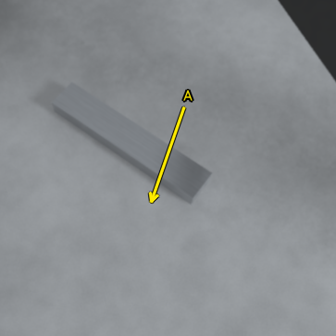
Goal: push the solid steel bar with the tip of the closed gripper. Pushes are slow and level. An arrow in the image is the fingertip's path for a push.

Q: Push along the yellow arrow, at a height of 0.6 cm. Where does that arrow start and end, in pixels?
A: From (183, 107) to (151, 201)

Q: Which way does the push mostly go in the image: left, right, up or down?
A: down

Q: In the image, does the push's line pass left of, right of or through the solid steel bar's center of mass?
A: Right of it

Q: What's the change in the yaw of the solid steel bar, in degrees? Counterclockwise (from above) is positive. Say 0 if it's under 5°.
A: -38
